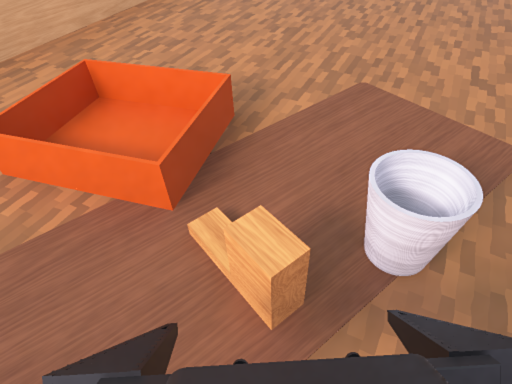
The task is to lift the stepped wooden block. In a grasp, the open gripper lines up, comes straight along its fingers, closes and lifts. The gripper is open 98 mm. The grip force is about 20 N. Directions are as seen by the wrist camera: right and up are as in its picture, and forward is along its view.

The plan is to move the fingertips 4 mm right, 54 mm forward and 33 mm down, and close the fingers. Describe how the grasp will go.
The fingers miss it, and close on air.

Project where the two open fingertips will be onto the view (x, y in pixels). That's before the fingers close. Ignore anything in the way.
(204, 345) and (360, 336)

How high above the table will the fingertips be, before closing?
15 mm

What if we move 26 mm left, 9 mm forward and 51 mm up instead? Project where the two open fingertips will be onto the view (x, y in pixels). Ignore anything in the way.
(128, 217) and (326, 205)

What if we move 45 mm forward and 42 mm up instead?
(195, 227) and (358, 218)

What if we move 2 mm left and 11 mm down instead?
(172, 352) and (382, 339)
